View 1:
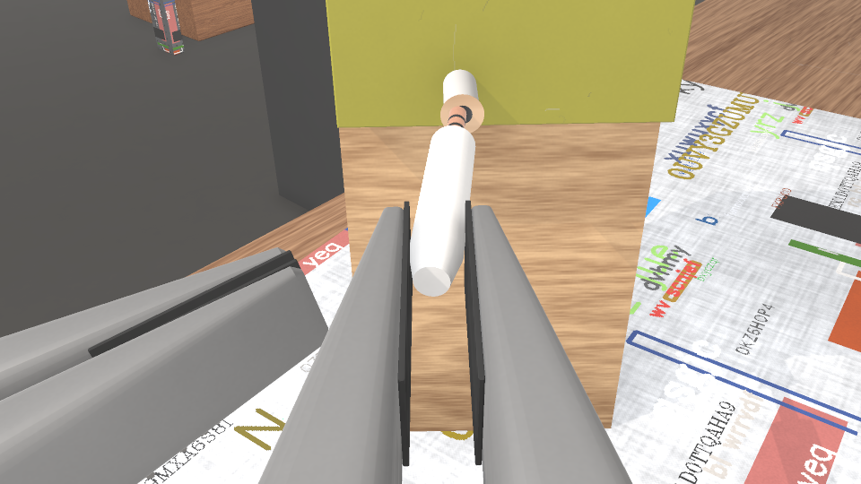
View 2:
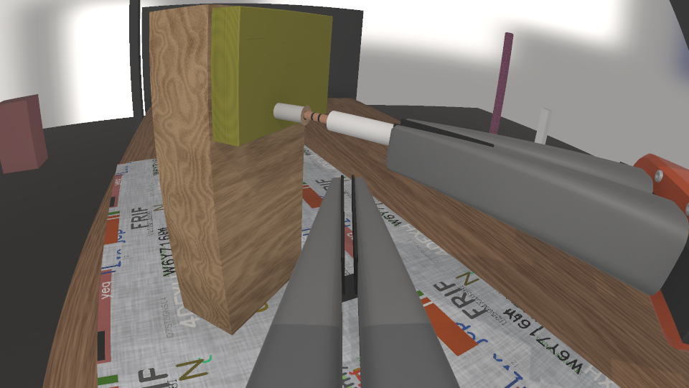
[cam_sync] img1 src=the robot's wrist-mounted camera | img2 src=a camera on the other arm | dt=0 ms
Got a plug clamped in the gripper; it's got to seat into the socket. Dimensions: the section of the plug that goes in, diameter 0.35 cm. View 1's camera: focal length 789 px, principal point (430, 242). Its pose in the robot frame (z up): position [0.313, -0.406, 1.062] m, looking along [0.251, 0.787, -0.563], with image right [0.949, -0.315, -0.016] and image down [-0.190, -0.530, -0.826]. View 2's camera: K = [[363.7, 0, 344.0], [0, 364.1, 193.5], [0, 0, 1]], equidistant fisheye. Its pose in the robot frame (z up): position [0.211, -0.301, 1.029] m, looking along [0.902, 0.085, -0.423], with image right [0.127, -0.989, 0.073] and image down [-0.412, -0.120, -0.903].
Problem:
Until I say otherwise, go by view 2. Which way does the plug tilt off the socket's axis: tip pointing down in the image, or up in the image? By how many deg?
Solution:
up, 2 degrees

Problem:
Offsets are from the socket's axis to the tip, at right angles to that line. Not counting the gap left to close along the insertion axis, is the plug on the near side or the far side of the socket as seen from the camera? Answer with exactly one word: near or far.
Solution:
near

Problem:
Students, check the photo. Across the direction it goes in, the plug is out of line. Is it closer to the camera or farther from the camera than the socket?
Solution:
Closer

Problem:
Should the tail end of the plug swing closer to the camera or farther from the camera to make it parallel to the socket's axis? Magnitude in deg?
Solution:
farther, 5 degrees

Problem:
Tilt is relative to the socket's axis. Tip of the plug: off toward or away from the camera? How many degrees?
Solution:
Away, 5°

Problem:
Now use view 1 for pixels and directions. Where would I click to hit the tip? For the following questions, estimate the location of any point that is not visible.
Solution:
(458, 113)

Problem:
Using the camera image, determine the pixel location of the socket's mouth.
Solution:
(462, 114)

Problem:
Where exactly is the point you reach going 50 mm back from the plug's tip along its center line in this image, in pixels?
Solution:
(435, 258)

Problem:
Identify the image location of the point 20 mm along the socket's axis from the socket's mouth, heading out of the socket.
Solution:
(466, 161)

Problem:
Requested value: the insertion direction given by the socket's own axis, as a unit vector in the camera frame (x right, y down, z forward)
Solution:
[-0.01, -0.56, 0.83]

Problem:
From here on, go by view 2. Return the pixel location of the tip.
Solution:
(305, 114)

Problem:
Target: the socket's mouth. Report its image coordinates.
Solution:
(305, 115)

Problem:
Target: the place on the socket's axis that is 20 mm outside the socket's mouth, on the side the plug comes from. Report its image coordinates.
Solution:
(347, 122)

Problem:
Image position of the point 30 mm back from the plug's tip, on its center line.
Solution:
(365, 128)

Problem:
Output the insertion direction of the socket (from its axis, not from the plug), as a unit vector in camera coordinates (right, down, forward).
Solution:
[-0.90, -0.24, 0.36]

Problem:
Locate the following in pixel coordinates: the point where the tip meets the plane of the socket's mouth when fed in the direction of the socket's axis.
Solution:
(304, 114)

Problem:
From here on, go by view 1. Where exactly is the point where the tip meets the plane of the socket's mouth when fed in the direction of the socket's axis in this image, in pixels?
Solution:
(458, 112)
